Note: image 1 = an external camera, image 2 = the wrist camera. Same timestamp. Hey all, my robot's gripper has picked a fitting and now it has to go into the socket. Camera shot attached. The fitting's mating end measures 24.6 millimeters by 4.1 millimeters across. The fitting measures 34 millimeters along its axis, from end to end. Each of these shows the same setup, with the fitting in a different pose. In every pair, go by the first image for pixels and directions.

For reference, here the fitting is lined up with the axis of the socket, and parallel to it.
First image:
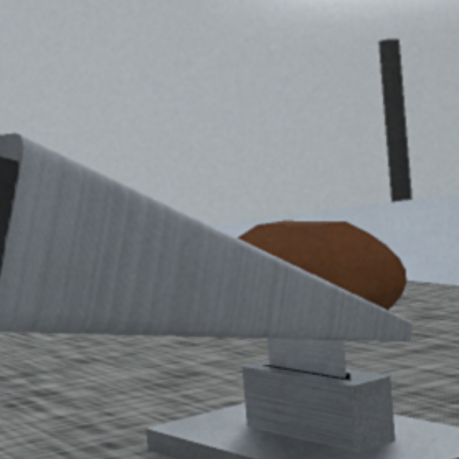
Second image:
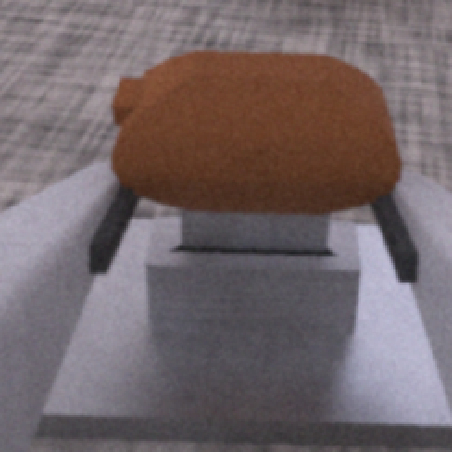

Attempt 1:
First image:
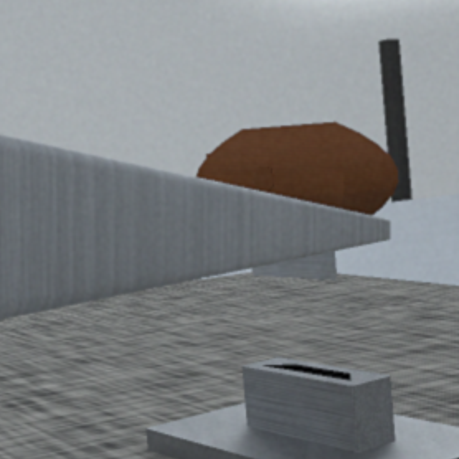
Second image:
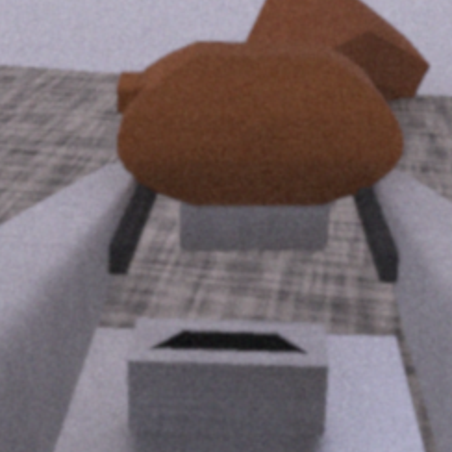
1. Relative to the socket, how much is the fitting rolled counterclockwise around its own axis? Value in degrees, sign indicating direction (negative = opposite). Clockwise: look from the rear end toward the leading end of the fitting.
+5
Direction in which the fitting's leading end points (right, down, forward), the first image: [0.08, 1.00, 0.03]

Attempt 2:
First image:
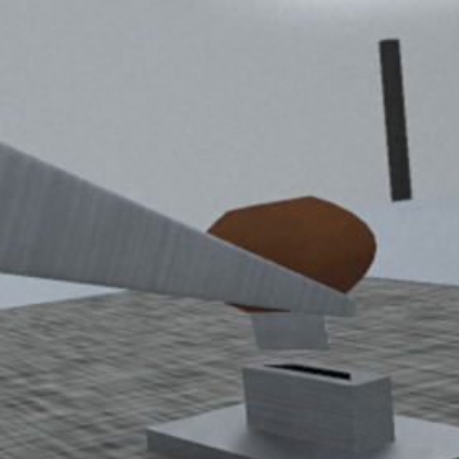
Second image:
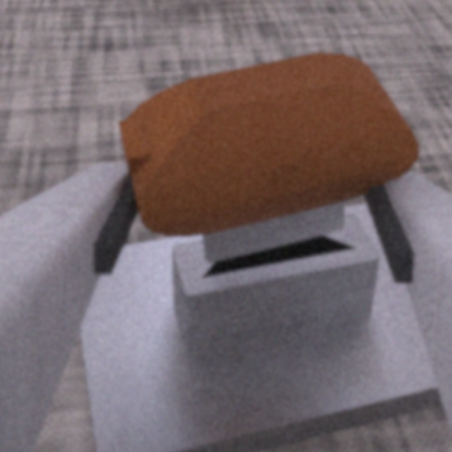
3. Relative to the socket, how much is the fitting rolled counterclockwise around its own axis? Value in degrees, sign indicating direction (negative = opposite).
-1
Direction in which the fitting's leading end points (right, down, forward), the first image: [0.20, 0.98, -0.04]

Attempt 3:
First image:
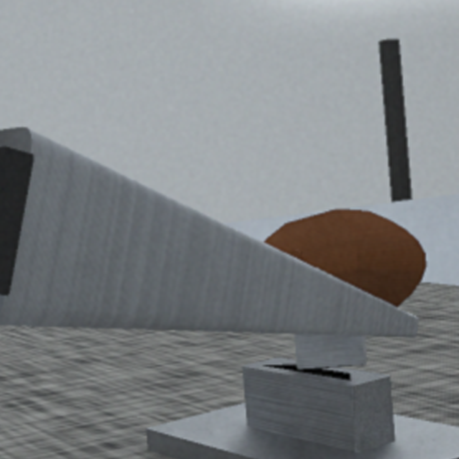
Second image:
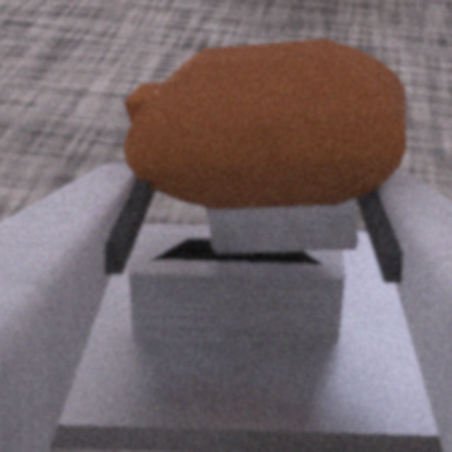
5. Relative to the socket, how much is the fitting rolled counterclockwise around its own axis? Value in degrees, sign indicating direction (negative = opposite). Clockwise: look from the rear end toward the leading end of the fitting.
-9
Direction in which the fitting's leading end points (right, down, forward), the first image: [0.01, 0.98, -0.21]
